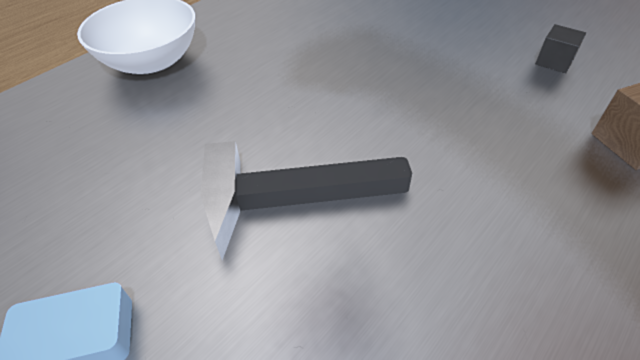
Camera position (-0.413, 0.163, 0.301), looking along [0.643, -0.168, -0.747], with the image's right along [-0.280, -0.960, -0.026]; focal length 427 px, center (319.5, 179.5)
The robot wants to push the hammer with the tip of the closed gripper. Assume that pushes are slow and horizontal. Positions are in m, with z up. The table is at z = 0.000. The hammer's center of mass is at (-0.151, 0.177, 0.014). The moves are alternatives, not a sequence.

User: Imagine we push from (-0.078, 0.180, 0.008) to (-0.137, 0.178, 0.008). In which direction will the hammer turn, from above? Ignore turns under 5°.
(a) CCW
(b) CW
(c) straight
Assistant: c

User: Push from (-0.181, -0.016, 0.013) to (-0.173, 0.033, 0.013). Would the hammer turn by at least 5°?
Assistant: No.

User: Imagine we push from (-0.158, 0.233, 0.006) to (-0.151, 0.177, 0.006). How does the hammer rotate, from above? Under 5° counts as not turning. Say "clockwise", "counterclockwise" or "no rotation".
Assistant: no rotation

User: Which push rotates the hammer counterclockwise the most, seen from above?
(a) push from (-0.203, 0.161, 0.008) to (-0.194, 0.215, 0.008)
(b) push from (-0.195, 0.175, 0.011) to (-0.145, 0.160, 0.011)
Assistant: (b)
